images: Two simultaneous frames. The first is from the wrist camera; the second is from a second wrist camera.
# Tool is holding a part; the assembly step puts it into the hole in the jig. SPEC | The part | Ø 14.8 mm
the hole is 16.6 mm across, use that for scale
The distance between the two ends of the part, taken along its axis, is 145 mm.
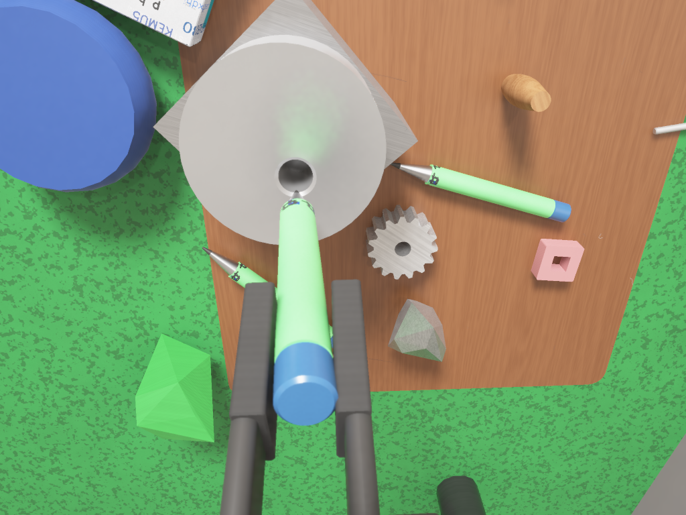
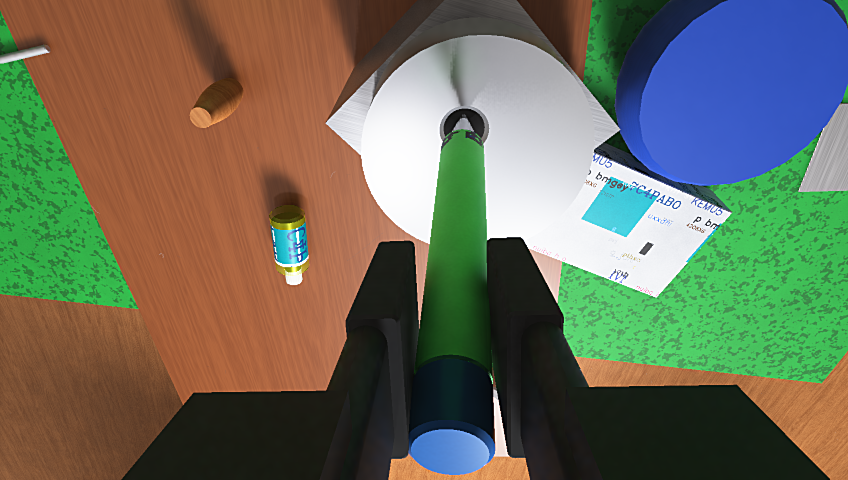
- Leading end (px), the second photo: [463, 116]
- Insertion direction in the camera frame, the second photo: [0.04, -0.55, 0.84]
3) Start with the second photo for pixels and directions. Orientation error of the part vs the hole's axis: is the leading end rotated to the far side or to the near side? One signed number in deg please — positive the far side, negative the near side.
-1.5
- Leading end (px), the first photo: [296, 191]
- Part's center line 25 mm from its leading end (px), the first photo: [297, 210]
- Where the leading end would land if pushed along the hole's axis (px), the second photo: [463, 114]
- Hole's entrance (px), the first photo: [295, 177]
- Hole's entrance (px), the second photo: [464, 130]
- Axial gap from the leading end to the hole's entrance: 0.0018 m
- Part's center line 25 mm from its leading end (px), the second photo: [462, 143]
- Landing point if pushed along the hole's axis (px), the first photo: [296, 190]
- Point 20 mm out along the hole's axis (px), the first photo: [293, 192]
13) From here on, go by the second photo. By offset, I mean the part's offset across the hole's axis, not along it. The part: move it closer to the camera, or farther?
Farther
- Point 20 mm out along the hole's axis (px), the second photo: [466, 150]
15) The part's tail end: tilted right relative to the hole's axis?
No
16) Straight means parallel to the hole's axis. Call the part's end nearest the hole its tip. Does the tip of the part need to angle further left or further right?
Further left
